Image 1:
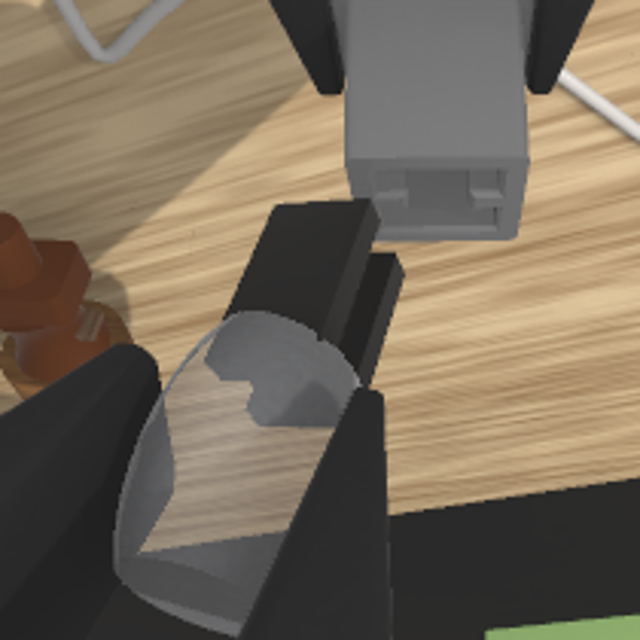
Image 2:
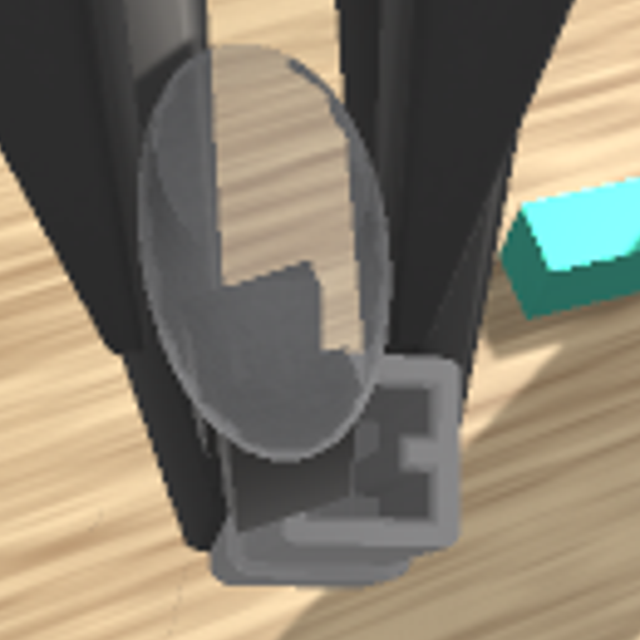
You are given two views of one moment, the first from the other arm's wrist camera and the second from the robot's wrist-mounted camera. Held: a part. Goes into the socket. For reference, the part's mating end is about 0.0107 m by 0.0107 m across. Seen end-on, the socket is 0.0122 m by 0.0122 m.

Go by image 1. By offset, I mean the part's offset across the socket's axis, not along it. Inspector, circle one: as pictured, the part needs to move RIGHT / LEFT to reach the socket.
Right
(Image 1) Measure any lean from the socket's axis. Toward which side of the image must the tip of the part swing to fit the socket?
Left
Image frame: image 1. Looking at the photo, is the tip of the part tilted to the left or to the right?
To the right.
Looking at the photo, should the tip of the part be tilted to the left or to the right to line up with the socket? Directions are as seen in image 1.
To the left.
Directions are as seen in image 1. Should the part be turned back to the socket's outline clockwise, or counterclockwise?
clockwise
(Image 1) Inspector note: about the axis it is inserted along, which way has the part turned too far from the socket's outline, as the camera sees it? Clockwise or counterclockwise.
counterclockwise
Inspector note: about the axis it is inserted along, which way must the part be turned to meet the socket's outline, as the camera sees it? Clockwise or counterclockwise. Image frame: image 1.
clockwise
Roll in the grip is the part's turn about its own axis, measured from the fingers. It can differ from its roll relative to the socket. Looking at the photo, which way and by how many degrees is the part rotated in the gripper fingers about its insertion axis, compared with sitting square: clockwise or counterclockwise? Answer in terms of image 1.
counterclockwise, 17.9°
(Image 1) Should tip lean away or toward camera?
toward
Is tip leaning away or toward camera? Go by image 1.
away
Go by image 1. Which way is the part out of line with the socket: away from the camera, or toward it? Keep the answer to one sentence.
It is out of line away from the camera.
